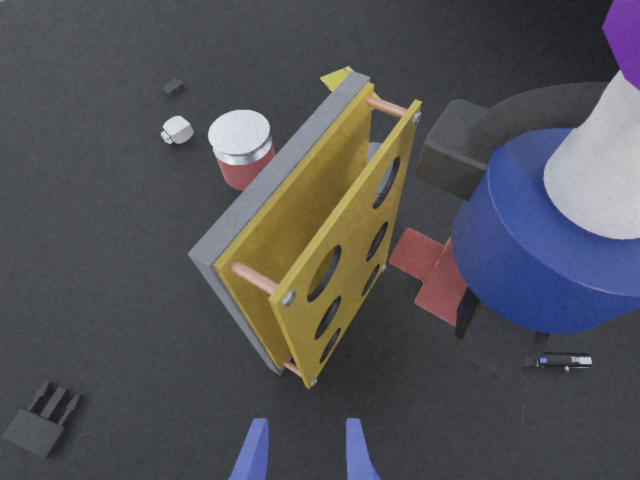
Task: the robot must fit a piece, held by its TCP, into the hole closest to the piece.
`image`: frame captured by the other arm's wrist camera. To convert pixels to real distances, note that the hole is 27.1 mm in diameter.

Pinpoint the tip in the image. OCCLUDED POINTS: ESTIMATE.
(398, 244)
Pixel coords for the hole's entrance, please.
(377, 241)
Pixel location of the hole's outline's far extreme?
(380, 243)
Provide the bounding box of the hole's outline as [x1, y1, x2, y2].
[366, 222, 387, 260]
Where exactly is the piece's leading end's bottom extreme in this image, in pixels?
(389, 261)
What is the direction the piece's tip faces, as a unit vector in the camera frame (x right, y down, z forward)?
[-0.85, -0.47, 0.25]
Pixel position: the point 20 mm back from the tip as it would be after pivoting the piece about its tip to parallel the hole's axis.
(427, 259)
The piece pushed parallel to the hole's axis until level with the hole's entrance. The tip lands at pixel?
(380, 236)
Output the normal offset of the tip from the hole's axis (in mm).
4.2 mm
